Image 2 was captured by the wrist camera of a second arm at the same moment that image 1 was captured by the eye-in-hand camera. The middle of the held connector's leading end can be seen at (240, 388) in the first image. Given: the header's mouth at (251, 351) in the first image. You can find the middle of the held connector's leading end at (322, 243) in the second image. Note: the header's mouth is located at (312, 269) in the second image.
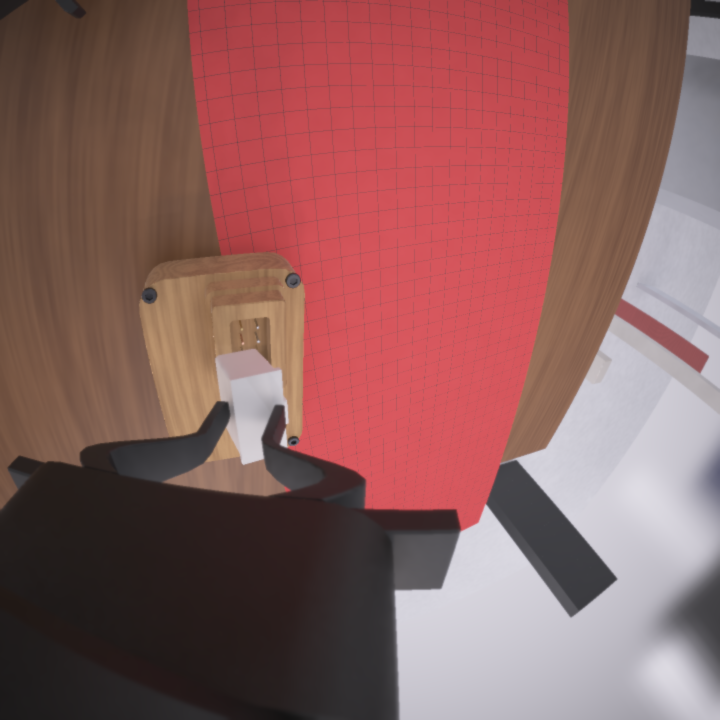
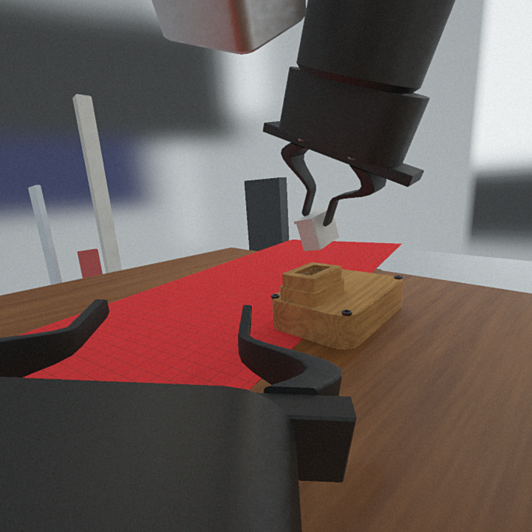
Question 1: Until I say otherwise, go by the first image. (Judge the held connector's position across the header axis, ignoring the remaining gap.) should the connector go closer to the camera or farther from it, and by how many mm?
closer to the camera, 1.2 mm
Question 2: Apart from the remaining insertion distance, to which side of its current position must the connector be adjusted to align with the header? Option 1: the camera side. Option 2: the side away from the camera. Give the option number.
1
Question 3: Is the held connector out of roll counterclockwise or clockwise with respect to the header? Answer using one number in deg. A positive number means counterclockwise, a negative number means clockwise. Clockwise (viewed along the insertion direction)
-1.1
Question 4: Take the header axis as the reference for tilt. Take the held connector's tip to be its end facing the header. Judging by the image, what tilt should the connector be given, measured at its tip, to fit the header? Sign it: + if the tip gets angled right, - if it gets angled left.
10.7°
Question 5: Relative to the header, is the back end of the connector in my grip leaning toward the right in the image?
Yes
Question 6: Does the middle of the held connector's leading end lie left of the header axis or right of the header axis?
left
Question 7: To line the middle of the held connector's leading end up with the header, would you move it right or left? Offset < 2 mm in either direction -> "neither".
right
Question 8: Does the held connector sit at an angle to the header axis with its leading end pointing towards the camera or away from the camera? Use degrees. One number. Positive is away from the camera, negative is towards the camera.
9.3
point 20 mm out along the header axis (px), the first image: (260, 381)
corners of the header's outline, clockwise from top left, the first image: (229, 321), (270, 316), (272, 378), (235, 383)
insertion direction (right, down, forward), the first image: [-0.38, -0.53, 0.76]
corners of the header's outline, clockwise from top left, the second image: (293, 272), (314, 264), (331, 266), (310, 275)
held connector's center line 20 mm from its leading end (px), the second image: (314, 216)
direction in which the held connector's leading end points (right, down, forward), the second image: [0.30, 0.92, 0.26]
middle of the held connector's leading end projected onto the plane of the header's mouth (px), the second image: (322, 270)
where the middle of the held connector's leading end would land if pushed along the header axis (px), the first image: (233, 358)
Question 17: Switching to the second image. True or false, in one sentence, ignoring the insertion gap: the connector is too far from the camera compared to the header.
False, it is not too far from the camera.
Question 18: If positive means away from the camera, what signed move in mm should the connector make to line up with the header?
+2.0 mm
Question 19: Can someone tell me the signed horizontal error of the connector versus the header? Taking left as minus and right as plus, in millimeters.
+7.2 mm
